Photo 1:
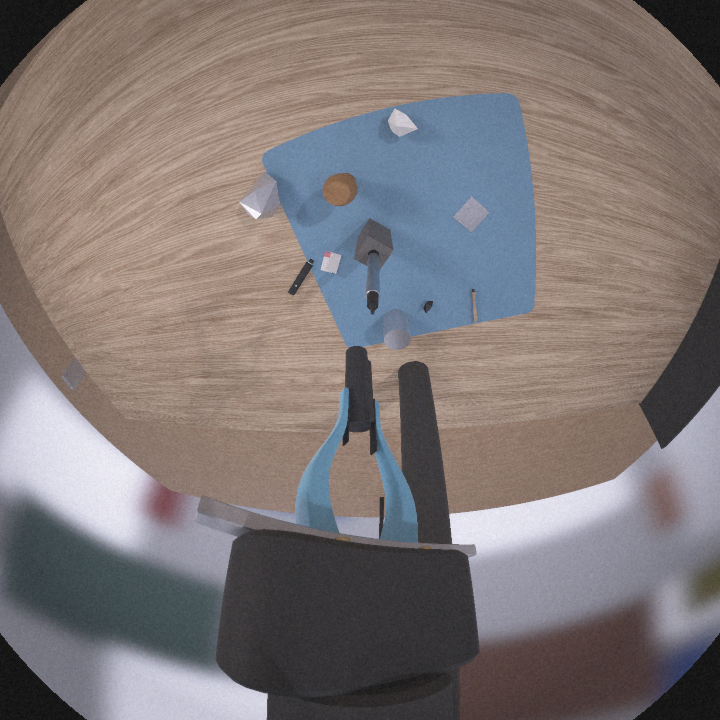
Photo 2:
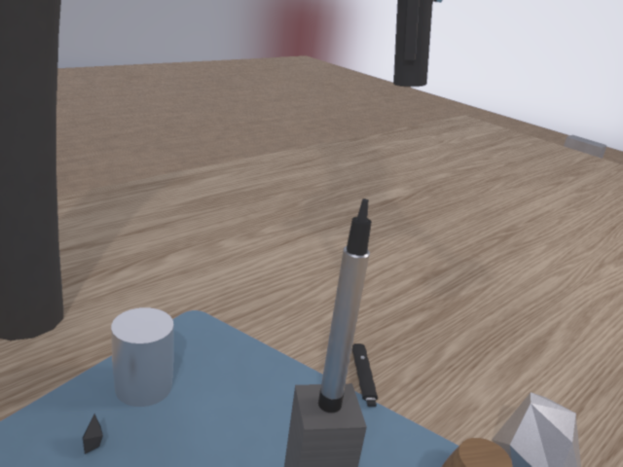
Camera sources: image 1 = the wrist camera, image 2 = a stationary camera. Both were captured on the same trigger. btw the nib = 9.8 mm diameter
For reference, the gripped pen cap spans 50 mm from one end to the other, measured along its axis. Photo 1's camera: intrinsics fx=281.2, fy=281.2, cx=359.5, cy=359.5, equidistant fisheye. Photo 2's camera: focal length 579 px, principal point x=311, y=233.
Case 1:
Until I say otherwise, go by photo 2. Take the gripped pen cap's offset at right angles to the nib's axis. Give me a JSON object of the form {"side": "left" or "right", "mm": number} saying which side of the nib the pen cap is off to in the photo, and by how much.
{"side": "right", "mm": 9.6}

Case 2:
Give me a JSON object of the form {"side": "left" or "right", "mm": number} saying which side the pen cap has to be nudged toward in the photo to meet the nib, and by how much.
{"side": "left", "mm": 9.6}

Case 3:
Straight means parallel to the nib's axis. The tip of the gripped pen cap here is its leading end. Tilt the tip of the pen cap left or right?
Left

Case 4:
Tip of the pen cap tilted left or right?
Right

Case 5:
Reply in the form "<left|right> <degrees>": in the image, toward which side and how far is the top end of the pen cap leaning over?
left 8

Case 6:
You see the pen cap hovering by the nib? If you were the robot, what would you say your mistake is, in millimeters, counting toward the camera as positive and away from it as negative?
-4.0 mm
